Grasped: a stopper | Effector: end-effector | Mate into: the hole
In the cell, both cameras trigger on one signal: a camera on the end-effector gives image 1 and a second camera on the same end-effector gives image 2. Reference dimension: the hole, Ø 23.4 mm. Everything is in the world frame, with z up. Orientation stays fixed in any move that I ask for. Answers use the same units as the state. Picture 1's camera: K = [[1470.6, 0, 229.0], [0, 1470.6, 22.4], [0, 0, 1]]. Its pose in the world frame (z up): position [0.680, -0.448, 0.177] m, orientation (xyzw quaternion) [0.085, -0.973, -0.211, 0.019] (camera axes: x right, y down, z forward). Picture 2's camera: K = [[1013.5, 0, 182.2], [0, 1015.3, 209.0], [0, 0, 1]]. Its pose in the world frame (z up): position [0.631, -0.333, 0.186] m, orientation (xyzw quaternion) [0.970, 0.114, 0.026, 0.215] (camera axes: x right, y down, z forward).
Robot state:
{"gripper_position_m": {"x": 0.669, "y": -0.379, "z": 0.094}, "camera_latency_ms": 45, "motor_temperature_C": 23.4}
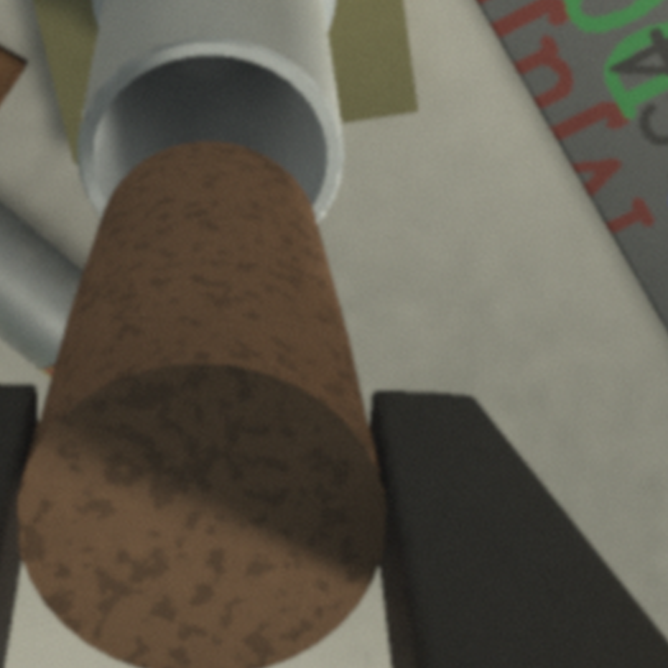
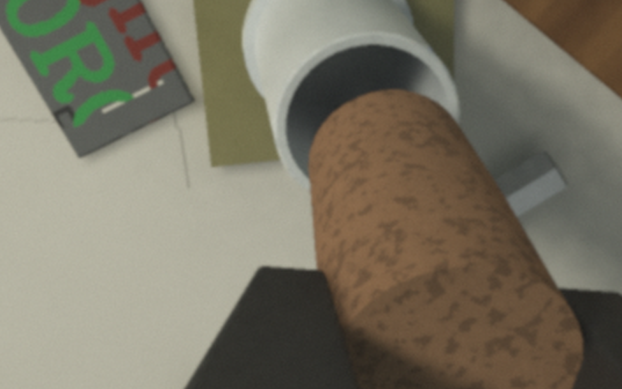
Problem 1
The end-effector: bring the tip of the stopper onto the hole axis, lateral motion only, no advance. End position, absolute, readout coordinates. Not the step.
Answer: {"x": 0.669, "y": -0.379, "z": 0.094}
